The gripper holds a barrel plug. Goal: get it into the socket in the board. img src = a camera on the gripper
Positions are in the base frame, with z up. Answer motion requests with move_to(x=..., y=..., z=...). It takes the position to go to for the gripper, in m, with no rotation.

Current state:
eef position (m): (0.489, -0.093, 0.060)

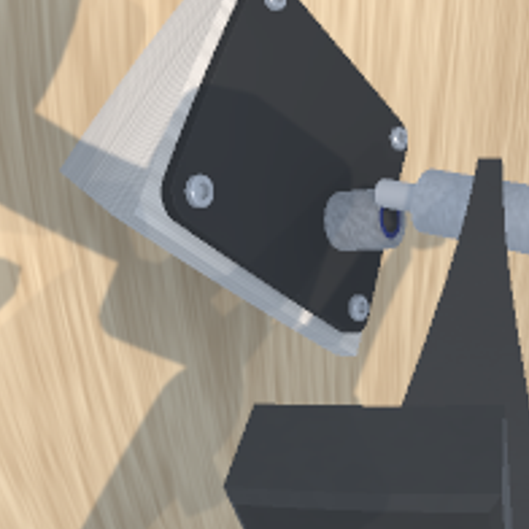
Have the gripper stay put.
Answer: move_to(x=0.489, y=-0.093, z=0.060)
